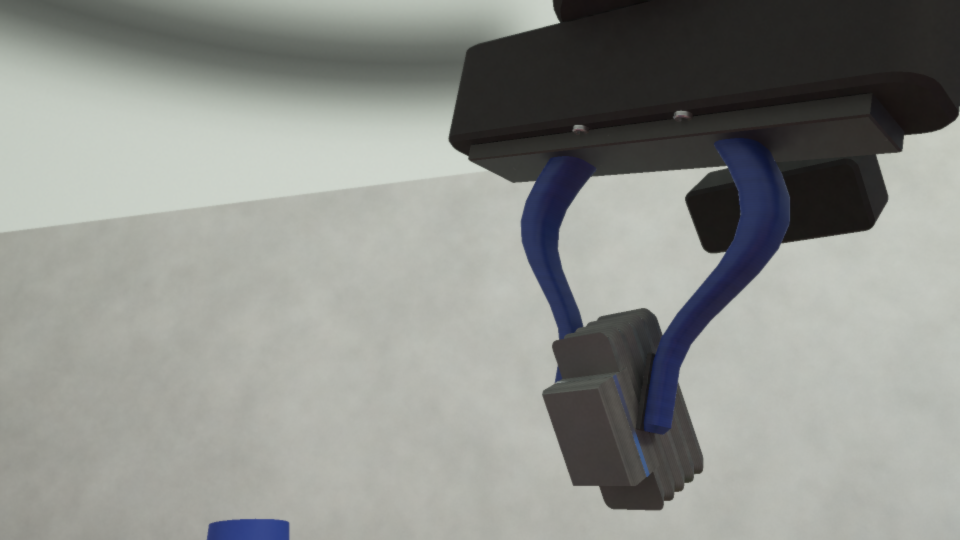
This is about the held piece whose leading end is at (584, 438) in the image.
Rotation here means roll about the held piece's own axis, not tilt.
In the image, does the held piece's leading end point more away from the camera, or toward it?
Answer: Toward
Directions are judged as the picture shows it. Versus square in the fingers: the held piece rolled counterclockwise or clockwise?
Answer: Counterclockwise
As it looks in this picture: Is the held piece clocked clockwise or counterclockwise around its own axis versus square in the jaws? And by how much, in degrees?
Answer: Counterclockwise, 12°
